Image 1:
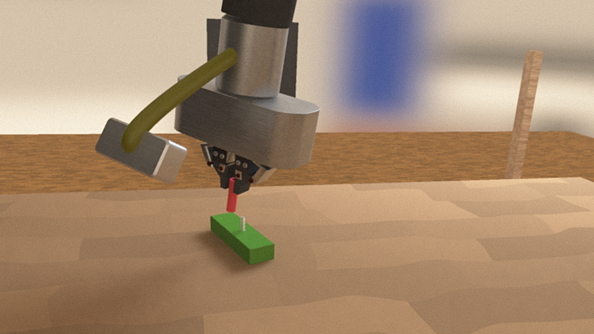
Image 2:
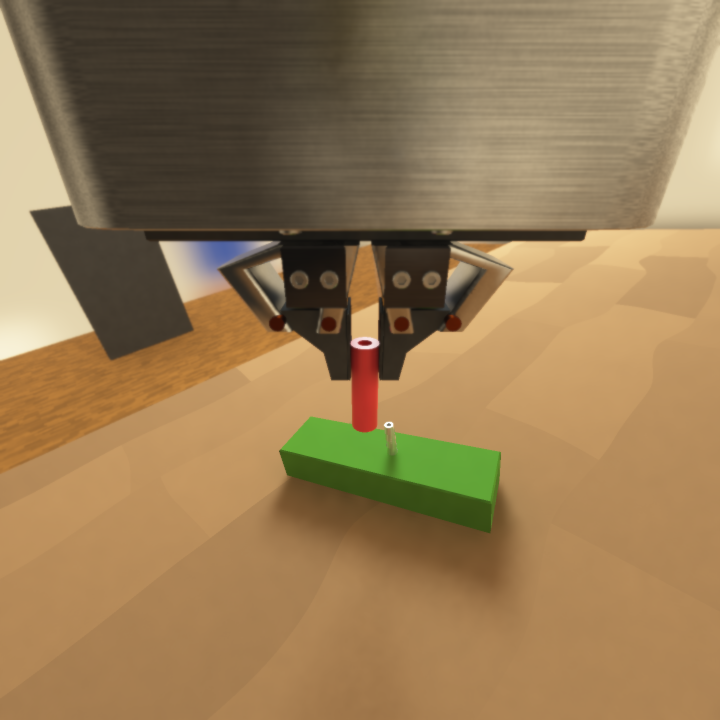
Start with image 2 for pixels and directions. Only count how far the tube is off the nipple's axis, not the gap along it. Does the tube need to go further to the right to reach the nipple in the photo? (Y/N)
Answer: Y
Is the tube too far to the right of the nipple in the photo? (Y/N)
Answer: N
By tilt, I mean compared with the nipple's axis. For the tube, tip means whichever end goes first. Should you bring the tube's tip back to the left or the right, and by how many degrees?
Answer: The right, 8°
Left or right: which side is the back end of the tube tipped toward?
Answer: Right
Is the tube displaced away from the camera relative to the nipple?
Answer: No
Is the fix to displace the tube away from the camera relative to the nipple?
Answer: Yes
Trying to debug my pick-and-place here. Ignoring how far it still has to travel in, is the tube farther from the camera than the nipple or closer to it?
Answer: Closer
